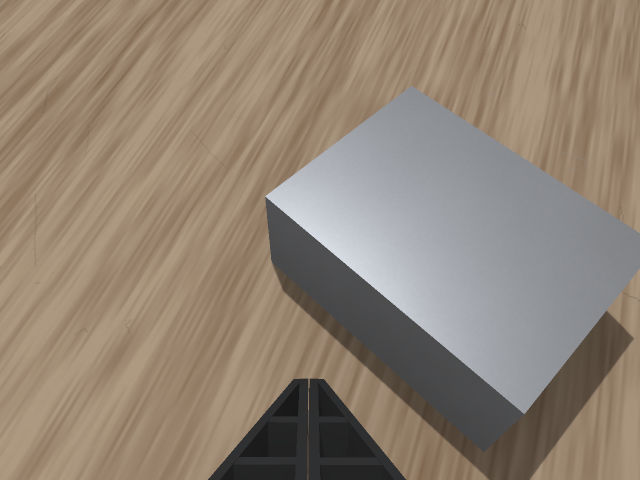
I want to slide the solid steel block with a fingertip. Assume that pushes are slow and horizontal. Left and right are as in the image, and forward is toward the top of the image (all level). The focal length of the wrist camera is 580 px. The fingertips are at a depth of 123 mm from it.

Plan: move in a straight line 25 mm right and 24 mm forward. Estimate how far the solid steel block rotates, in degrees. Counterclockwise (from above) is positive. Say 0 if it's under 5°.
0
